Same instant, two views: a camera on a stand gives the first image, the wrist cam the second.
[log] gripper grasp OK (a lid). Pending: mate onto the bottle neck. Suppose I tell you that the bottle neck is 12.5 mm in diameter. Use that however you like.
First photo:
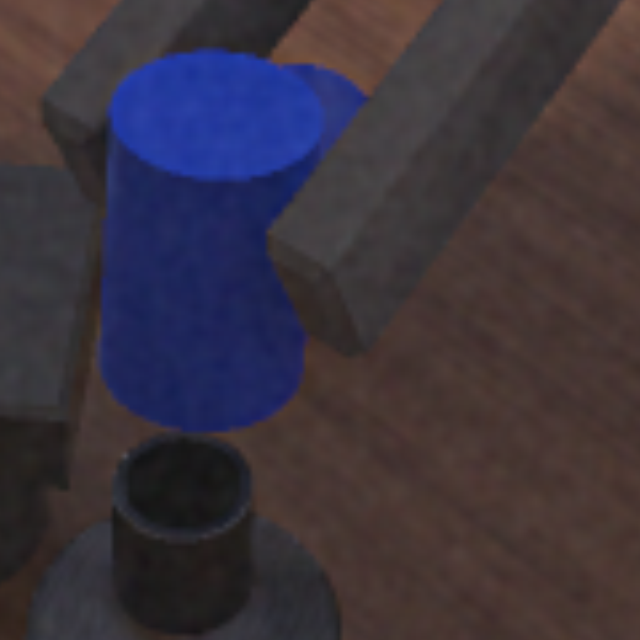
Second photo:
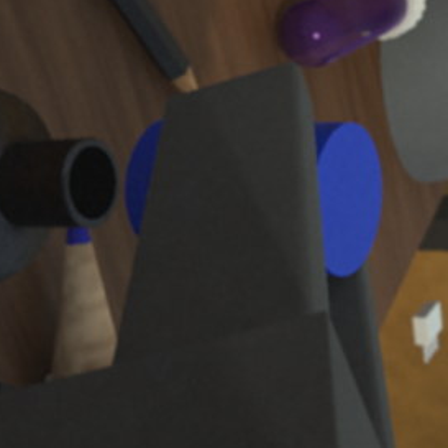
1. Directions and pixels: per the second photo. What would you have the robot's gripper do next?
Swing the lid's rear end 4° toward the top of the picture and 4° away from the viewer, pivoting on its leading end. Shift the lid 1.8 mm away from the viewer. Then slide it straight on.
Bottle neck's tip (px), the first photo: [182, 483]
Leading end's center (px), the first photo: [201, 364]
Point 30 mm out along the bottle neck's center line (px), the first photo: [181, 231]
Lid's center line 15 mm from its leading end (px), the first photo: [209, 224]
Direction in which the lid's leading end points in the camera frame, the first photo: [-0.07, 0.89, 0.45]
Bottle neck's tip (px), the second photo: [93, 182]
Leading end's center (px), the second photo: [168, 184]
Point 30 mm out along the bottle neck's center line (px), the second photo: [286, 178]
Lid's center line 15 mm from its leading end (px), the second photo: [265, 192]
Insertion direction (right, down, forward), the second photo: [-0.89, 0.06, 0.46]
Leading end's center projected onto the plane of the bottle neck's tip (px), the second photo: [85, 186]
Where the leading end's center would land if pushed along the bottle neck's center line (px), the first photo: [201, 475]
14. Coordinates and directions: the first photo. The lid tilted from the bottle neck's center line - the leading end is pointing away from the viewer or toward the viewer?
Toward
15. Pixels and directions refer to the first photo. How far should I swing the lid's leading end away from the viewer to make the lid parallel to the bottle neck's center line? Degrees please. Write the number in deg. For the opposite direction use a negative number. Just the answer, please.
5
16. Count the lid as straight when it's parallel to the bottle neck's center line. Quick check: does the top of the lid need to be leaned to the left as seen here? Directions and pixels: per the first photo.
Yes.
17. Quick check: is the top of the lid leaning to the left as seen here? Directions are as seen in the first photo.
No.
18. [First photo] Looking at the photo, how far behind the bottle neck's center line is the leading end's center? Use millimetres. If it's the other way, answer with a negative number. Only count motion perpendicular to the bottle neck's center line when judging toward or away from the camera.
0.9
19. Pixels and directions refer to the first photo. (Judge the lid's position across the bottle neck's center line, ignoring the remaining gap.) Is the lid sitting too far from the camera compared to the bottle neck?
Yes
